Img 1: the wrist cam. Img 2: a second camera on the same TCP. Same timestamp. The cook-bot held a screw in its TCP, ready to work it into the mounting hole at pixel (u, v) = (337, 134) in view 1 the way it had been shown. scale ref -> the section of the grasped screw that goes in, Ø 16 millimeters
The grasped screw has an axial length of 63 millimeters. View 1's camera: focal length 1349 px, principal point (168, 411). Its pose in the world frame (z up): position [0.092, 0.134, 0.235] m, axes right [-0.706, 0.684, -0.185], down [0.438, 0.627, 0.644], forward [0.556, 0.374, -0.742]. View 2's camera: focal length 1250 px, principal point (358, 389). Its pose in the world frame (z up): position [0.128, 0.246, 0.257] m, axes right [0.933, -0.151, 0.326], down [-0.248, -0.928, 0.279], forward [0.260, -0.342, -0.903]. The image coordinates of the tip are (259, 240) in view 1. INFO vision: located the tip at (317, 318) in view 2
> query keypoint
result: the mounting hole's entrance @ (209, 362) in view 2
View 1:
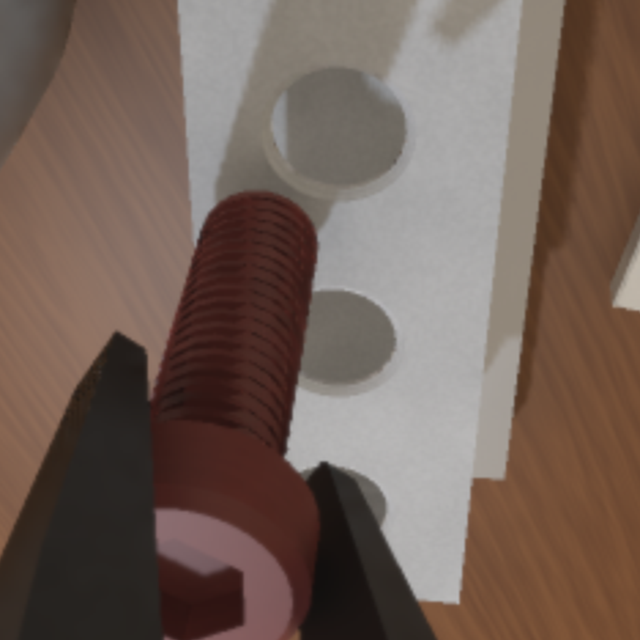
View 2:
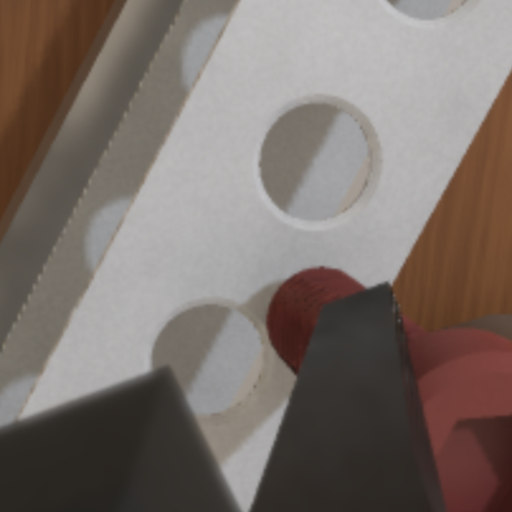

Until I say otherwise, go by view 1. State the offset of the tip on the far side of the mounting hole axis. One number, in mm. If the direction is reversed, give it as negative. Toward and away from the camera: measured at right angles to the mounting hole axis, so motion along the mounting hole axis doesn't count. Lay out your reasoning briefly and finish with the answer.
View 1: tip at (259, 240), mounting hole at (337, 134)
View 2: tip at (317, 318), mounting hole at (209, 362)
Let g be the gap along the axis, d the offset away from view 1's camera, and s the offset to the right in view 1
s ≈ -6.8 mm
In view 1 it looks 15.0 mm out along the axis: 0.49 g + 0.87 d + 0.04 s = 15.0
In view 2 it looks 16.0 mm across the axis (right is positive): 0.98 d - 0.21 s = 16.0
Solving: g = 4.8 mm, d = 14.9 mm
Final answer: 14.9
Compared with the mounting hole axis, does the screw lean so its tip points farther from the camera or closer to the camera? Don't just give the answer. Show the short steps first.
Tip at (259, 240)
50 mm back along its center line: (200, 499)
If it were straight, that would be at (194, 509)
The difference has a component of 10.9 px closer to the camera
At about 6.87 px/mm, that's 10.9 / 6.87 = 1.6 mm
Its back end leans asin(1.6 / 50) = 2° that way, so its tip points farther from the camera
Final answer: Farther
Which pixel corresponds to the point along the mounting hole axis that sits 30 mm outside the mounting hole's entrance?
(312, 270)
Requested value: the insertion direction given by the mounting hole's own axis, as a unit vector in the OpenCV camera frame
[0.19, -0.64, 0.74]
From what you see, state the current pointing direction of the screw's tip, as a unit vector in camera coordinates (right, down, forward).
[0.17, -0.62, 0.76]
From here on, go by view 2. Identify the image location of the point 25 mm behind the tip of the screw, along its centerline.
(370, 367)
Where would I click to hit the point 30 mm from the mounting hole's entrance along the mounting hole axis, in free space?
(262, 425)
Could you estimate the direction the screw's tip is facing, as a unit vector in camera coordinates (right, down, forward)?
[-0.30, -0.30, 0.91]
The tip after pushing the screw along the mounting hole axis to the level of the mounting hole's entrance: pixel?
(308, 311)
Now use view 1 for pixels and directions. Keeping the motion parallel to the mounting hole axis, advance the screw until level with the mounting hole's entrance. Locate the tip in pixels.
(264, 222)
